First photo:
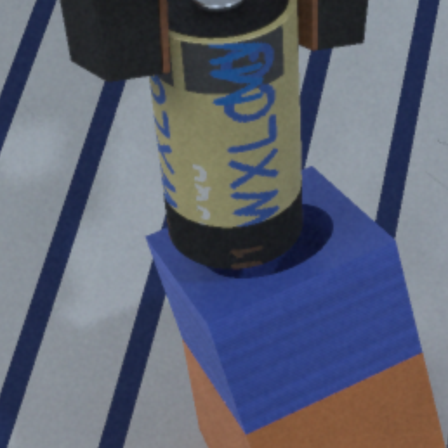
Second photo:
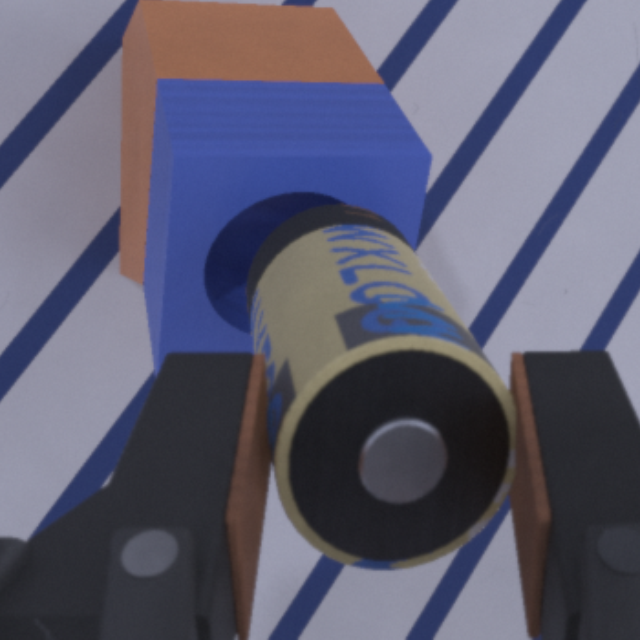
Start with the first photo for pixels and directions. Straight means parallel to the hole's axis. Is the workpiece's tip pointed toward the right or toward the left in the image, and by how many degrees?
Toward the left, 10°

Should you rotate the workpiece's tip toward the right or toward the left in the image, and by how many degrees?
Toward the right, 10°

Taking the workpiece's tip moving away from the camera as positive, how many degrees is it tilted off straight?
13°

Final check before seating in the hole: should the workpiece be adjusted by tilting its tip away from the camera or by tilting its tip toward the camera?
It should be adjusted by tilting its tip 13° toward the camera.

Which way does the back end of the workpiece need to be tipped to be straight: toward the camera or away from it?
The back end needs to be tipped away from the camera.

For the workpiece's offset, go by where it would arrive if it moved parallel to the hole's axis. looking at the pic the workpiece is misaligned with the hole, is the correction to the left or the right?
to the right

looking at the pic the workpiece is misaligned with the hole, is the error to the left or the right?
to the left

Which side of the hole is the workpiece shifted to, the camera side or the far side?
The camera side, 1.3 mm.
